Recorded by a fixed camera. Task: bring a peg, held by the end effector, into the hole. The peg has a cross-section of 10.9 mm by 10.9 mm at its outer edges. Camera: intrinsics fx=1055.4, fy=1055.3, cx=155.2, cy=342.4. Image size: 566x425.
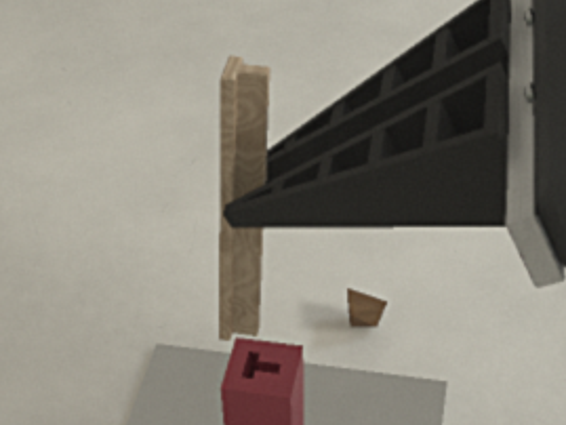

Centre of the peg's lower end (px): (240, 330)
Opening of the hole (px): (262, 366)
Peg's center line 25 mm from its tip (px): (241, 266)
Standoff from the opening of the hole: 19.7 mm
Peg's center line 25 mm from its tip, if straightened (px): (236, 269)
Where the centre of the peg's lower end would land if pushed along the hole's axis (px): (243, 374)

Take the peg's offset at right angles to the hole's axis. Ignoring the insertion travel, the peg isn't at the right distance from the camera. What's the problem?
It's too close to the camera.

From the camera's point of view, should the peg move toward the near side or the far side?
Toward the far side.

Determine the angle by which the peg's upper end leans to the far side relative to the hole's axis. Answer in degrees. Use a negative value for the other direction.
3
